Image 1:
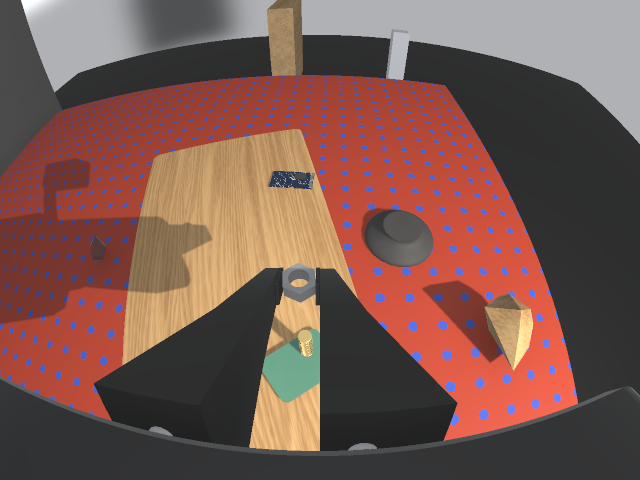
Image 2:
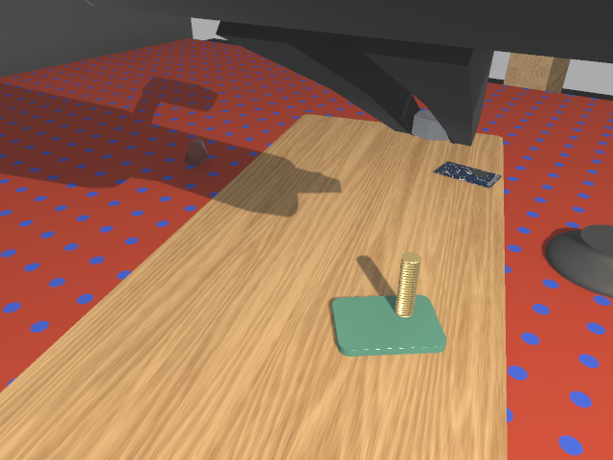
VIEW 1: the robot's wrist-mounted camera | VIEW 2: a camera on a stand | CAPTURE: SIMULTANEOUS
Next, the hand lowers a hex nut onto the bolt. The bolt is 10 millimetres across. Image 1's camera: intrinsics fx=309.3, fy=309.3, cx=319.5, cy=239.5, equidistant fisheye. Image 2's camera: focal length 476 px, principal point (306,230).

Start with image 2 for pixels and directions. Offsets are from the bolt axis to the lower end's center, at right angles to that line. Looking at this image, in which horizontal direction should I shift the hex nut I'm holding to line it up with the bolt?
To the left.
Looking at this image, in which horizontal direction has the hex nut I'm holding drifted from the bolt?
To the right.
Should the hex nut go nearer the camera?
Yes
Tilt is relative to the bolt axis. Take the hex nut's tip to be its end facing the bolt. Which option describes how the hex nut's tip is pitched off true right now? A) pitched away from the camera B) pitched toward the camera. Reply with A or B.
B
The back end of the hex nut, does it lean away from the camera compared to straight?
Yes
